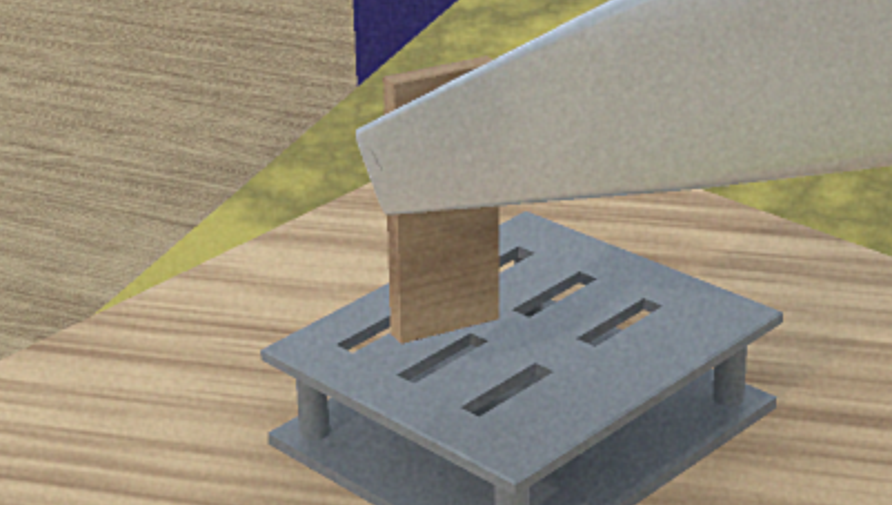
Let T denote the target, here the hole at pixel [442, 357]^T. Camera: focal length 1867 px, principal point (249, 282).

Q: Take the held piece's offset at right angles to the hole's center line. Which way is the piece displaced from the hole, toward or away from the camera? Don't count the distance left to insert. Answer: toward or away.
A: toward
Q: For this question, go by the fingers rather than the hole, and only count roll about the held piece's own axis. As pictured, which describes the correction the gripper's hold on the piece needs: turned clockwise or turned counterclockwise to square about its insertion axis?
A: It needs to be turned counterclockwise.
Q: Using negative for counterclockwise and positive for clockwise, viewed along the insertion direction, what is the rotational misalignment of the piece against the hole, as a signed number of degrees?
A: +18.4°
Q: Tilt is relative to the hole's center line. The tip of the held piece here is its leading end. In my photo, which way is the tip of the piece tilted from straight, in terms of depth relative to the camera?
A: Toward the camera
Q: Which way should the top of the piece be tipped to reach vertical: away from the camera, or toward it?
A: toward
